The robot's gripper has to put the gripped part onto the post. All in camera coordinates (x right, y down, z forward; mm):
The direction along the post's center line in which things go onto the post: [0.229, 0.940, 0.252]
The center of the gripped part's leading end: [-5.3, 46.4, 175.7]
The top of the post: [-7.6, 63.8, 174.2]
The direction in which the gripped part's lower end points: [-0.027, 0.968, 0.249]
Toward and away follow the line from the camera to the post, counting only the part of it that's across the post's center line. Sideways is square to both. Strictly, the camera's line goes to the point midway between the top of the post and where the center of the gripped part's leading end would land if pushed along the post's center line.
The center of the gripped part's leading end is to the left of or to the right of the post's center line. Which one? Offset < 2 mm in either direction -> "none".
right
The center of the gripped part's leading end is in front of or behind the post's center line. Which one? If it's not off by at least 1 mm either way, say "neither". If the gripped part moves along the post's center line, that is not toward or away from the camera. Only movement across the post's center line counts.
behind
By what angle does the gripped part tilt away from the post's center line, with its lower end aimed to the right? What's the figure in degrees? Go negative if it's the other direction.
-15
